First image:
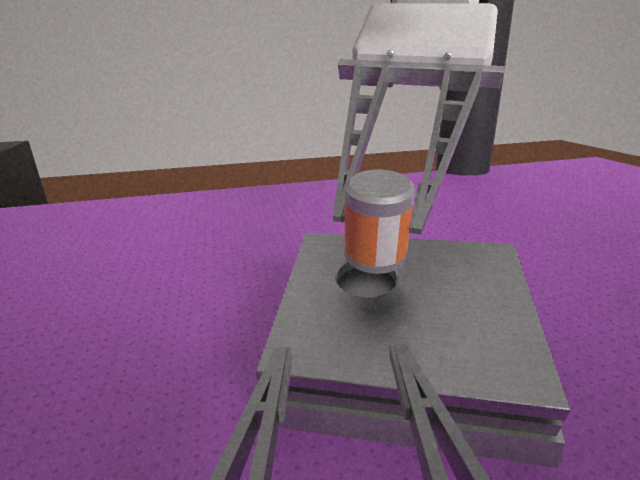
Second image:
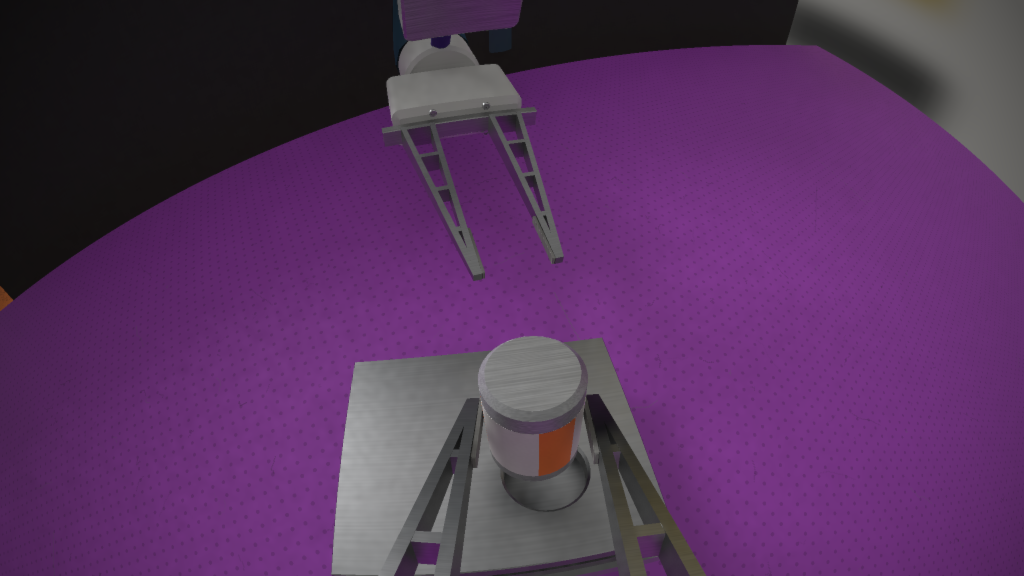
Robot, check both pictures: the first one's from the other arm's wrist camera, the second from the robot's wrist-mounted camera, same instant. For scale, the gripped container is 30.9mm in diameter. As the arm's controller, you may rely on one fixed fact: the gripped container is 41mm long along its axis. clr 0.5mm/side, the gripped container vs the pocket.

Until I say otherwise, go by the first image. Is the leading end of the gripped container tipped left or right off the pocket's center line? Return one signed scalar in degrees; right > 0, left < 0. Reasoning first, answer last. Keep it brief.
Leading end at (374, 256)
30 mm back along its center line: (378, 205)
If it were straight, that would be at (376, 205)
The difference has a component of 2.2 px right
At about 2.2 px/mm, that's 2.2 / 2.2 = 1.0 mm
Its rear end leans asin(1.0 / 30) = 2° that way, so its leading end points left
So: -2

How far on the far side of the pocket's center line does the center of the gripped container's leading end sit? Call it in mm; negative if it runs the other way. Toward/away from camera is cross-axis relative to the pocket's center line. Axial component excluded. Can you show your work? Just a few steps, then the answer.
The first image: leading end at (374, 256), pocket at (366, 275)
The second image: leading end at (533, 444), pocket at (545, 470)
Let g be the gap along the axis, d the offset away from the first image's camera, and s the offset to the right in the first image
s ≈ 4.1 mm
In the first image it looks 9.4 mm out along the axis: 0.75 g + 0.66 d - 0.01 s = 9.4
In the second image it looks 9.0 mm out along the axis: 0.45 g - 0.84 d - 0.3 s = 9.0
Solving: g = 15.8 mm, d = -3.7 mm
So: -3.7

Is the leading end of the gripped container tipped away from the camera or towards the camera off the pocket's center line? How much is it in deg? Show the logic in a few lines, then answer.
Leading end at (374, 256)
30 mm back along its center line: (378, 205)
If it were straight, that would be at (376, 205)
The difference has a component of 0.4 px away from the camera
At about 1.13 px/mm, that's 0.4 / 1.13 = 0.4 mm
Its rear end leans asin(0.4 / 30) = 1° that way, so its leading end points towards the camera
So: 1° towards
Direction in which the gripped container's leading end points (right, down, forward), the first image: [0.03, 0.81, 0.58]
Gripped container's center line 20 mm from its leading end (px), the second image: (533, 413)
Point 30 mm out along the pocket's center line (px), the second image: (550, 429)
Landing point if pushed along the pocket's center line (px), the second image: (532, 464)
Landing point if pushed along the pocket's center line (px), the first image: (374, 279)

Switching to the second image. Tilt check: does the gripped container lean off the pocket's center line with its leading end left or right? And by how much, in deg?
2° right

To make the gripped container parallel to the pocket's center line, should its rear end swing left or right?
Right

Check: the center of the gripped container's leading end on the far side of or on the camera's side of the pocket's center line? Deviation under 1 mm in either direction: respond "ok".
Far side

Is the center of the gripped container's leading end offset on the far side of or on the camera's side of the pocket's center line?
Far side
